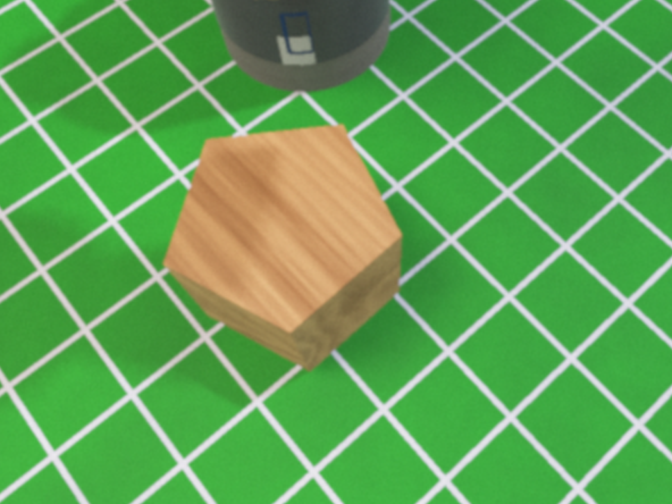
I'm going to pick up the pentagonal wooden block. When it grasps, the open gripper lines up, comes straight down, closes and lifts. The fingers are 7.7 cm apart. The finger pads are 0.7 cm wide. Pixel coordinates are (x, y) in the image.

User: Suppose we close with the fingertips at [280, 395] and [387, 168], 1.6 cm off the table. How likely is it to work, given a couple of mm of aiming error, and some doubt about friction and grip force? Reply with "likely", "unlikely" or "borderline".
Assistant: likely
